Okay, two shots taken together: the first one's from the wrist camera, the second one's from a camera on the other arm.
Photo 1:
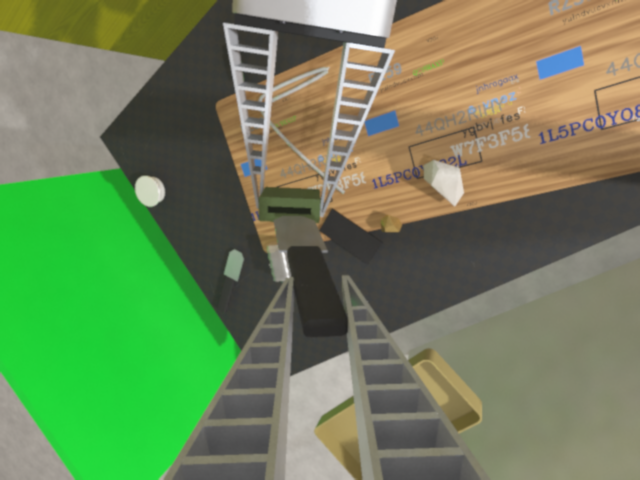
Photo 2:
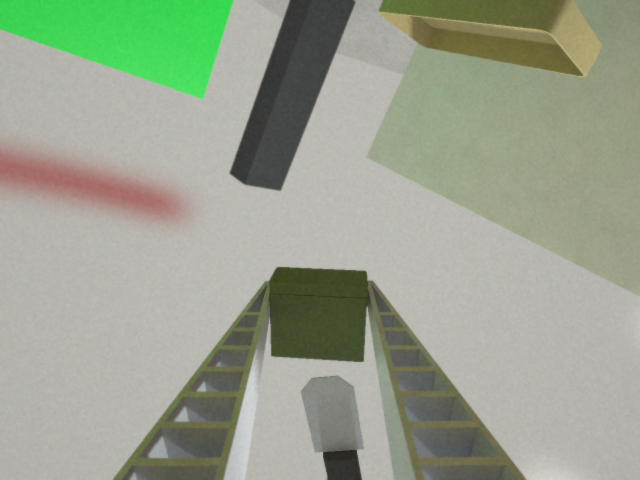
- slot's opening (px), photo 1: (289, 210)
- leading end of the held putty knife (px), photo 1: (292, 216)
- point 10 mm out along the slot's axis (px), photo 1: (288, 214)
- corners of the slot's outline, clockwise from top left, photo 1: (267, 206), (311, 208), (311, 214), (267, 212)
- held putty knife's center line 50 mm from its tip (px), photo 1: (303, 251)
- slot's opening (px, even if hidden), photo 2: (318, 348)
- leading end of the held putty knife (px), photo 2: (324, 377)
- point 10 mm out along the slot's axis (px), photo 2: (318, 367)
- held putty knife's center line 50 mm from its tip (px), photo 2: (339, 450)
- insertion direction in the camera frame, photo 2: [0.01, -0.96, -0.29]
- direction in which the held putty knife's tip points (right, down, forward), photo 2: [-0.16, -0.91, -0.39]
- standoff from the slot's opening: 15.2 mm
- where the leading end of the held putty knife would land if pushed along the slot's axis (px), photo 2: (325, 349)
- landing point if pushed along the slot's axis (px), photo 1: (294, 210)

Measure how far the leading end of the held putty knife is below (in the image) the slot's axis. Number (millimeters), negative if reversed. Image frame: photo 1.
0.2

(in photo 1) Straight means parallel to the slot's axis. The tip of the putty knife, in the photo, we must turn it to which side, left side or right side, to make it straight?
right

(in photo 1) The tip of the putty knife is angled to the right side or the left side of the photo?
It is angled to the left side.

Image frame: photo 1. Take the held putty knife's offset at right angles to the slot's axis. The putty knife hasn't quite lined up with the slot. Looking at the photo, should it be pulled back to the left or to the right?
It should be pulled back to the left.

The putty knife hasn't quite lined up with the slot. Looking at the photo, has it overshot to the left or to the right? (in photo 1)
It has overshot to the right.

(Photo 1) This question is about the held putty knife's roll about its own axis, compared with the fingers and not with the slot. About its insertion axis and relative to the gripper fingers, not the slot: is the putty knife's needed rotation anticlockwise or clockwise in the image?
anticlockwise

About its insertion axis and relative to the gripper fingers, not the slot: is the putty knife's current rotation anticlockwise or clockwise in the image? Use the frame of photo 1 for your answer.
clockwise

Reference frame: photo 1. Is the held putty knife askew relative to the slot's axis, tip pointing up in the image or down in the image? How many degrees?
up, 7°
